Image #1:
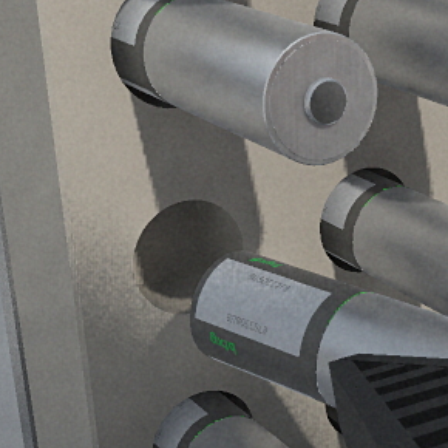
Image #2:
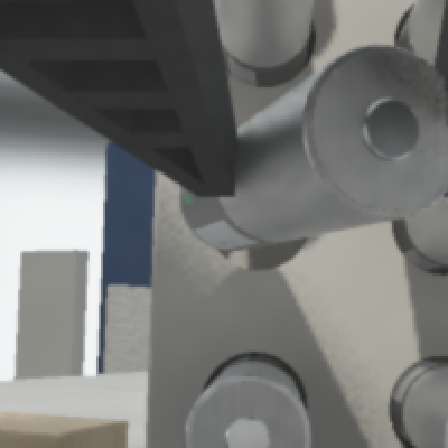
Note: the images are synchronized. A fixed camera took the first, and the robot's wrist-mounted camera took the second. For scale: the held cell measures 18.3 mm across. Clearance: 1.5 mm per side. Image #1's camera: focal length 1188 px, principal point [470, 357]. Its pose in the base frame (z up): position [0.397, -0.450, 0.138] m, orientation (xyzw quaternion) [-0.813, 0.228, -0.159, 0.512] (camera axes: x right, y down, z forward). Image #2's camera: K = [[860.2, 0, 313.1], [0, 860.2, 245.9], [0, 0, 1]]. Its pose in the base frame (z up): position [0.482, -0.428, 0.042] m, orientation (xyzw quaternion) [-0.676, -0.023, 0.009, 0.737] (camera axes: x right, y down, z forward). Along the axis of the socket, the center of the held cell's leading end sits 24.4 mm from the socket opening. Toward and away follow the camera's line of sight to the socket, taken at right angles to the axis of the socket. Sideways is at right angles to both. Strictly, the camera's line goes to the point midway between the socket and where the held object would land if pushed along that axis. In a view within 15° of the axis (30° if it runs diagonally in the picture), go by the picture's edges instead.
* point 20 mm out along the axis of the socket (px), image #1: [243, 292]

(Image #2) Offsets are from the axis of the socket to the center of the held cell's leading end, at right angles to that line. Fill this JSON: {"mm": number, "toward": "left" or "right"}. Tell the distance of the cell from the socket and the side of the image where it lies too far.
{"mm": 4.5, "toward": "left"}
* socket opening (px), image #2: [259, 218]
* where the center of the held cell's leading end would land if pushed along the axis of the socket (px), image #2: [236, 215]

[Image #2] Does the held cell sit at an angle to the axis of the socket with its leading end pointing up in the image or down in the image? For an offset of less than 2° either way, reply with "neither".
neither
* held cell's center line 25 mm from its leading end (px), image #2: [273, 180]
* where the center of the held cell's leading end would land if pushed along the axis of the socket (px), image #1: [165, 260]
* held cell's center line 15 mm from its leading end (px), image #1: [299, 330]

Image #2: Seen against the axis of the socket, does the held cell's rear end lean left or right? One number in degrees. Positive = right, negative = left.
17
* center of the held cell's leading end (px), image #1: [230, 305]
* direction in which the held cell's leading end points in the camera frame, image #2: [-0.34, 0.06, 0.94]
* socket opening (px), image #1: [189, 257]
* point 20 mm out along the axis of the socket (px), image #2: [257, 205]

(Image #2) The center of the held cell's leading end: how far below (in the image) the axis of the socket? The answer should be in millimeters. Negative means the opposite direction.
-0.5
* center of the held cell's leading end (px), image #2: [231, 198]
